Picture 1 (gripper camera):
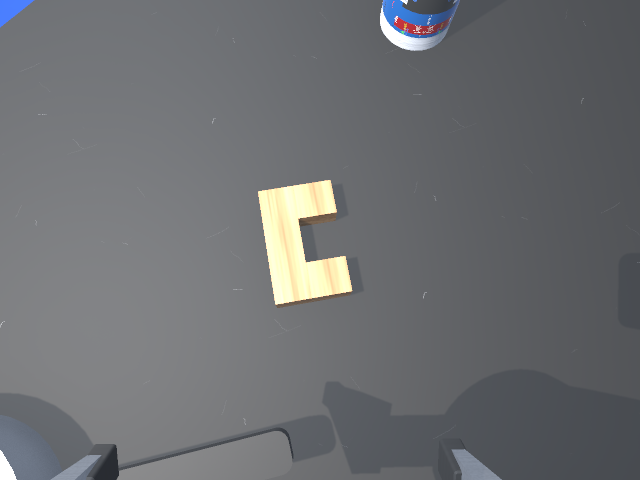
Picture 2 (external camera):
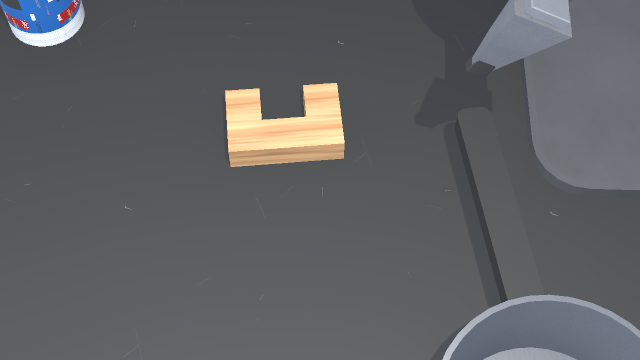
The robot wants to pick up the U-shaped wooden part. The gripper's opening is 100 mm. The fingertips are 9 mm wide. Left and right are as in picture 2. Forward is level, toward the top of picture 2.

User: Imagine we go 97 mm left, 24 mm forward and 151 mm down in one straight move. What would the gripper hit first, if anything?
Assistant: Nothing
